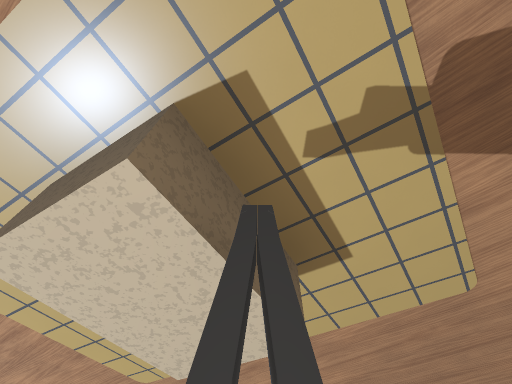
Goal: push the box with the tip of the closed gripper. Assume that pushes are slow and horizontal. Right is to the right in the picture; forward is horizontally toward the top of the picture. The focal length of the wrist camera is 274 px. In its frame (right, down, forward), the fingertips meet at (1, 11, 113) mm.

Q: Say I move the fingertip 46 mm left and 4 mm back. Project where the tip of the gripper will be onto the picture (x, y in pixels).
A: (147, 224)

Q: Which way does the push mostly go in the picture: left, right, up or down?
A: left

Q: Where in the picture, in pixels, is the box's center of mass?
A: (176, 263)

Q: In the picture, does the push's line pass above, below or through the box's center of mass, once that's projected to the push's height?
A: Above it

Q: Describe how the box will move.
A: It slides, and turns counterclockwise by about 25° (seen from above).
